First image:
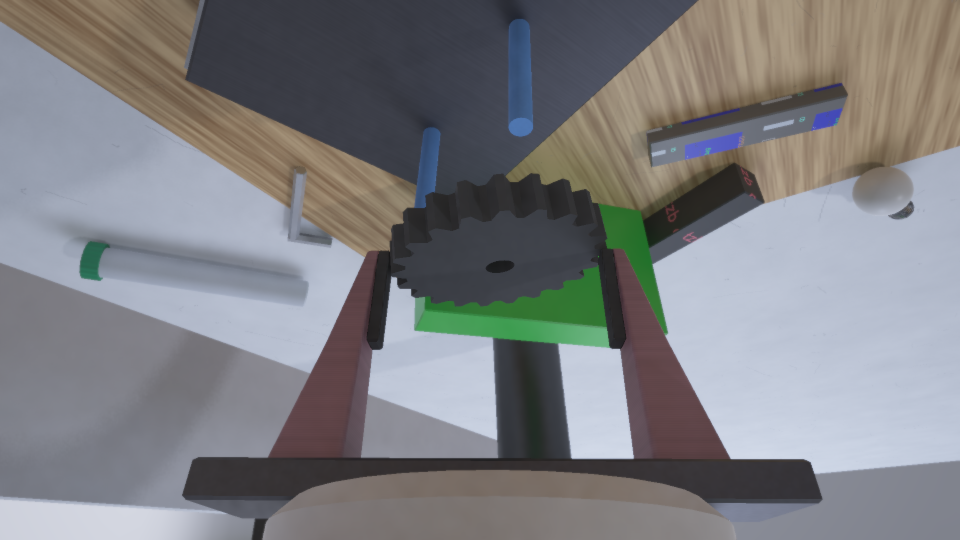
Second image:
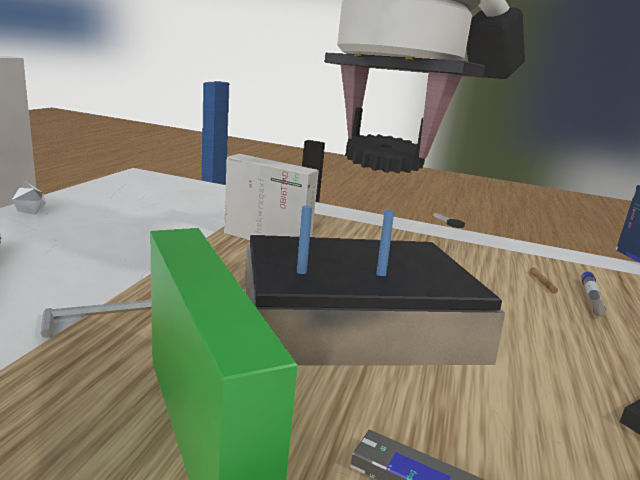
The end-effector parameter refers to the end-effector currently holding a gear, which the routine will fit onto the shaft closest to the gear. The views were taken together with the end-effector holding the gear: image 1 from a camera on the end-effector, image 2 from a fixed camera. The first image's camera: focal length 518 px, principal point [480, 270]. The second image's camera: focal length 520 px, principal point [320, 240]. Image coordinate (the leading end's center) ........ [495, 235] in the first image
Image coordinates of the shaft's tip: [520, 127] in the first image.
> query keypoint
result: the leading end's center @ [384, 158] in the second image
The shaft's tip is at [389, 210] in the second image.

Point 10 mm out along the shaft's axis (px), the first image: [521, 157]
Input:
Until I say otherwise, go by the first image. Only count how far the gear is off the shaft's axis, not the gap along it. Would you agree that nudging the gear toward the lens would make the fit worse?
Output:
No
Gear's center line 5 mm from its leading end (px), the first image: [498, 255]
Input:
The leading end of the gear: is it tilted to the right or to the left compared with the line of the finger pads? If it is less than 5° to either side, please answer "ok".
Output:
Left
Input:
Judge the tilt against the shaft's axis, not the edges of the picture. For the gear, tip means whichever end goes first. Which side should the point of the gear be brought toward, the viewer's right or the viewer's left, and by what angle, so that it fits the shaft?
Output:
The viewer's right, 8°
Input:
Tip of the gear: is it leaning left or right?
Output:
Left.
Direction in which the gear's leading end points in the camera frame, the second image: [-0.10, 0.88, 0.47]
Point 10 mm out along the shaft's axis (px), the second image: [391, 194]
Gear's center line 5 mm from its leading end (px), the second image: [385, 150]
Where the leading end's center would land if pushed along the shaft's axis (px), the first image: [497, 137]
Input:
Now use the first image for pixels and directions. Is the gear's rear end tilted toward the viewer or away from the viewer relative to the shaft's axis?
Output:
Away
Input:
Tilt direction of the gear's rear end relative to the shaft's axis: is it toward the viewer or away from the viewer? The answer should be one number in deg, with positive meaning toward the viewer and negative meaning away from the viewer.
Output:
-8
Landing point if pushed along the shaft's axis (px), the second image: [378, 209]
